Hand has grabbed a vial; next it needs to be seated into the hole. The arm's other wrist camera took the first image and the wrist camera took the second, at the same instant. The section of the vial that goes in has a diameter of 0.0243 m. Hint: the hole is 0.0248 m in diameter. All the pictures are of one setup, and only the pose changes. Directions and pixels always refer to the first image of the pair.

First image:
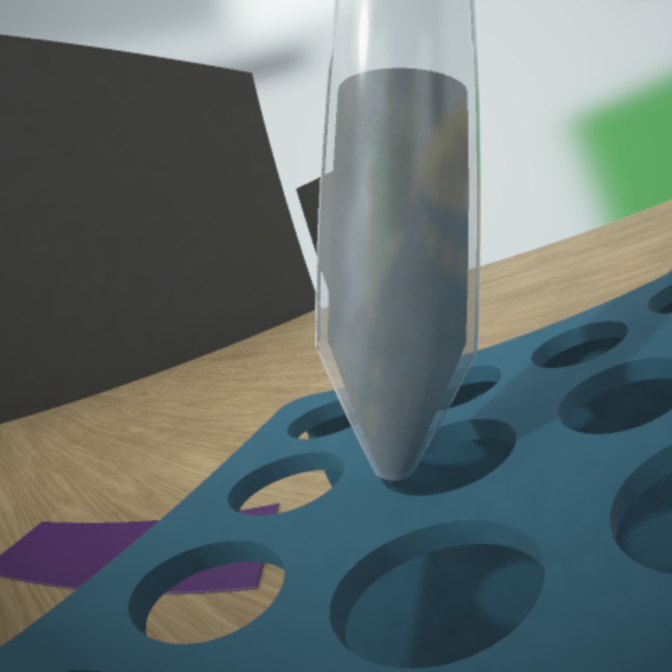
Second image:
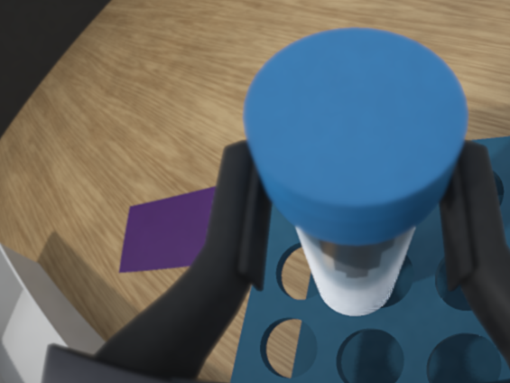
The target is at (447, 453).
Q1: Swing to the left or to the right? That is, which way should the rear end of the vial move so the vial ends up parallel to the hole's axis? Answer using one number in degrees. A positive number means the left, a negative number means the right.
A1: 20

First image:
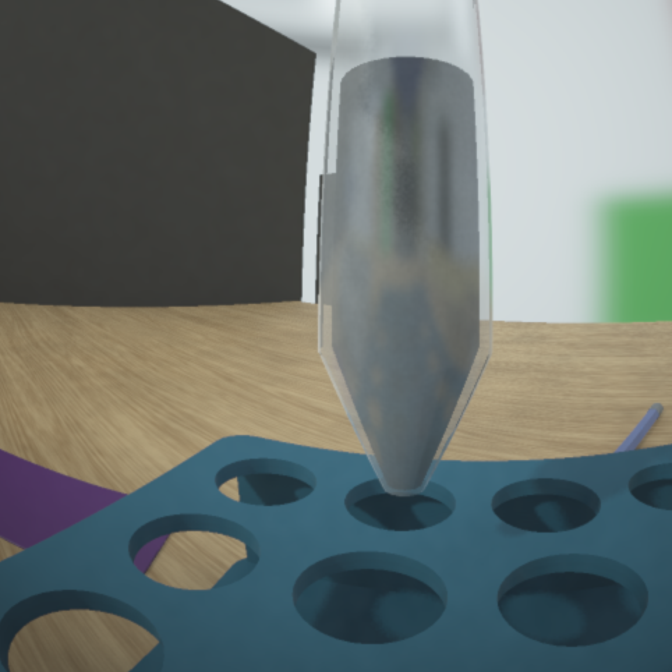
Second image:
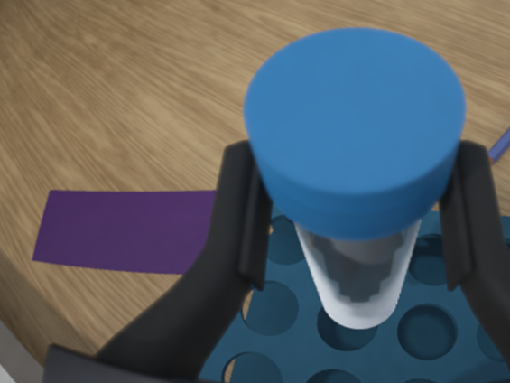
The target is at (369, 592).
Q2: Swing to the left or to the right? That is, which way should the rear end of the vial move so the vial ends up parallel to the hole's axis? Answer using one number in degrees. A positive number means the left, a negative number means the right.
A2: -1
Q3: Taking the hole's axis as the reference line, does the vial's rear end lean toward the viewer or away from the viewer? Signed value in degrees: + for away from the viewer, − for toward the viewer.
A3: 3

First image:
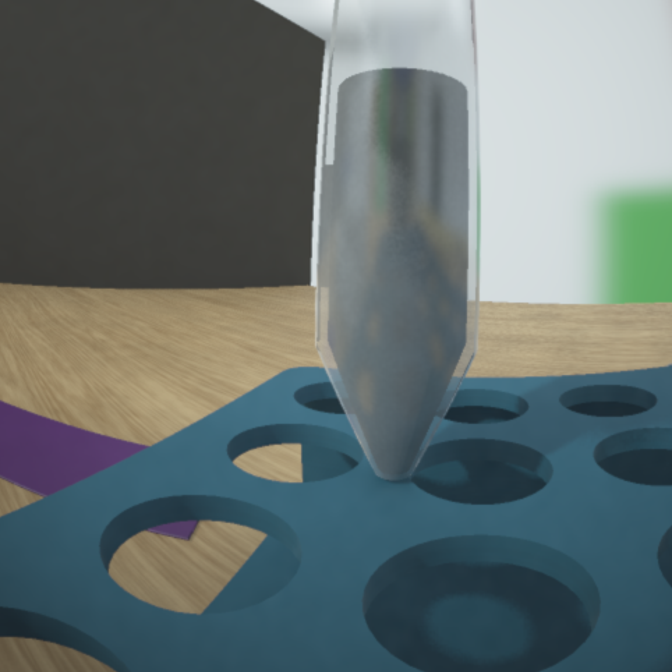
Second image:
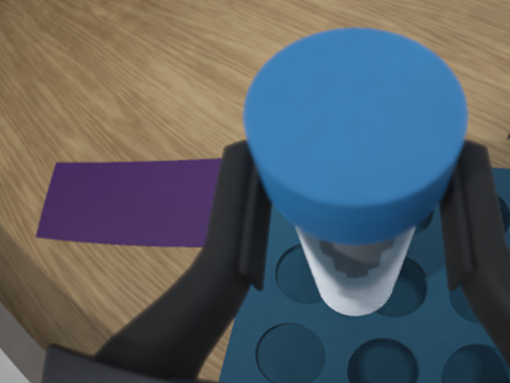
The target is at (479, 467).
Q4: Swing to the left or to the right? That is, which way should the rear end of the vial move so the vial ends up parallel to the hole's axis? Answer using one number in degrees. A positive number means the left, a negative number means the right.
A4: 0
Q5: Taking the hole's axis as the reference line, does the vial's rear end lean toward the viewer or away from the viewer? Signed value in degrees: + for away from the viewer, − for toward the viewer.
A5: 0

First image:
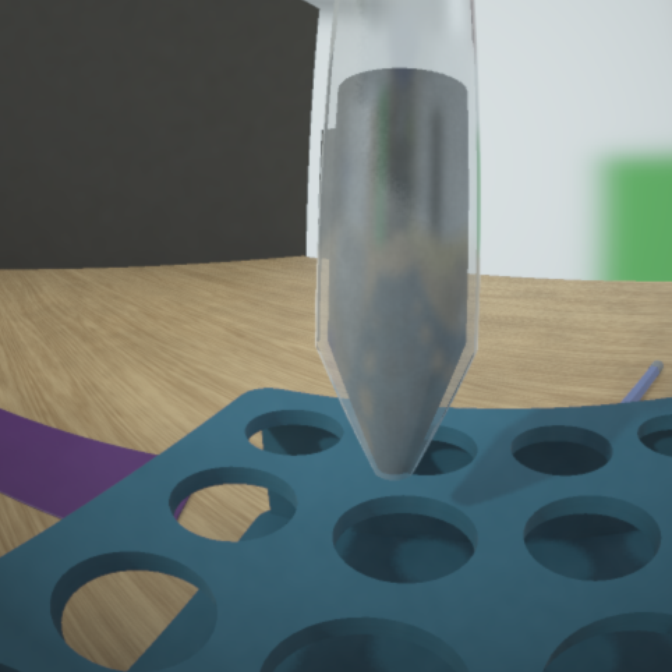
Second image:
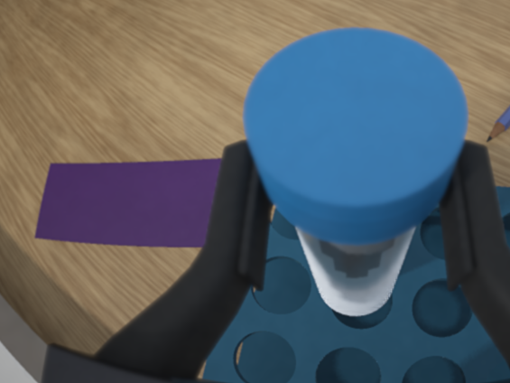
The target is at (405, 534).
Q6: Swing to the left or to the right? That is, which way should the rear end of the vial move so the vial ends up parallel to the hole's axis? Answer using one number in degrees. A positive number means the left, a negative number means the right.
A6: 0
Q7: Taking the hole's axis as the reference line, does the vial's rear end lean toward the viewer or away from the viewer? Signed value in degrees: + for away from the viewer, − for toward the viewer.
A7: 5

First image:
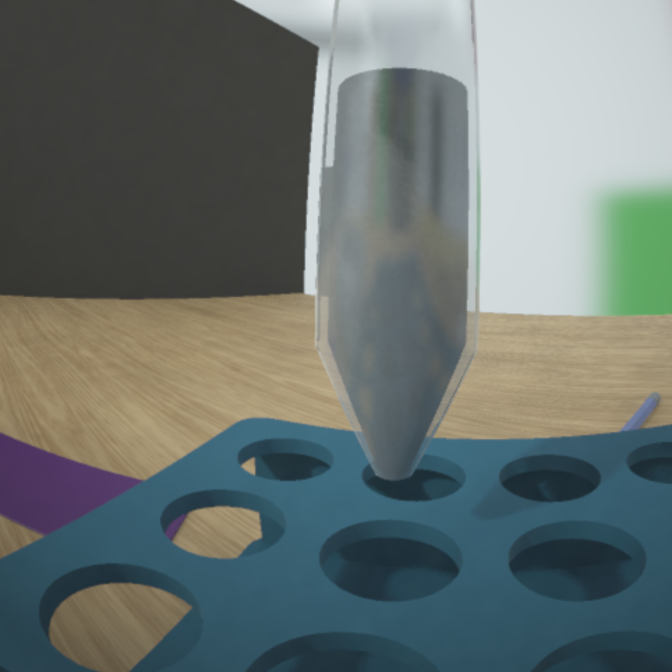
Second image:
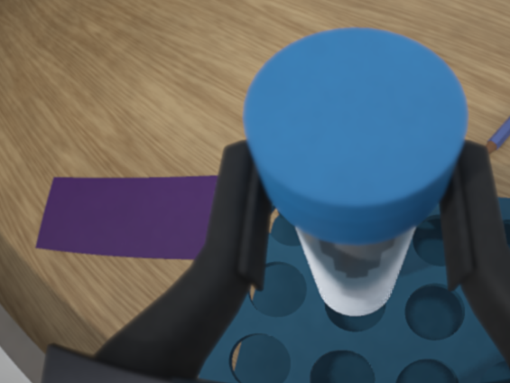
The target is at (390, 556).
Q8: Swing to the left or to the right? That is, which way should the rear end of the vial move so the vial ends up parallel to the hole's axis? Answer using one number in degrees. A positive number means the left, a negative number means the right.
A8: 0
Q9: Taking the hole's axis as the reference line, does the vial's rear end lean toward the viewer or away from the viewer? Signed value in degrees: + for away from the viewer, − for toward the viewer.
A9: 0

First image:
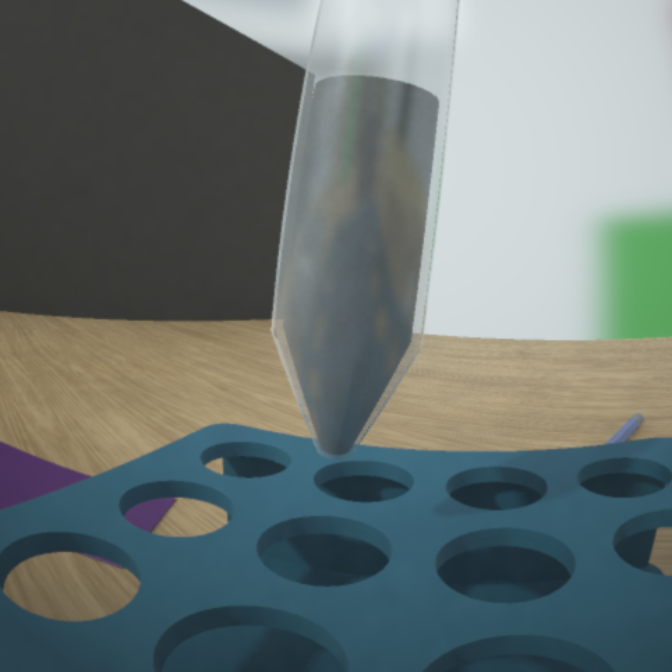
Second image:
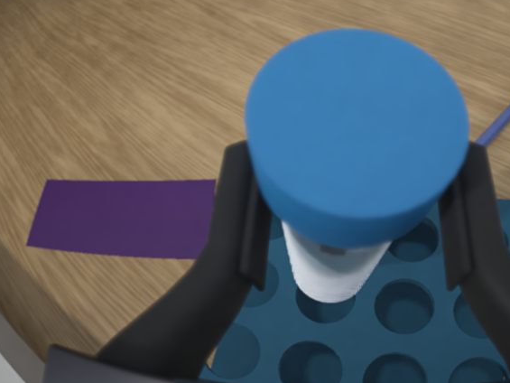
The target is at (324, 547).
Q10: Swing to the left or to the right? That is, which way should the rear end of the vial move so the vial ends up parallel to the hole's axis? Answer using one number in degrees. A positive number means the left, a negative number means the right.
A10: 4
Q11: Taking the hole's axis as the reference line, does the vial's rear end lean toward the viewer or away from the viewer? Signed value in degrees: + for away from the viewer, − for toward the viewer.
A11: -8
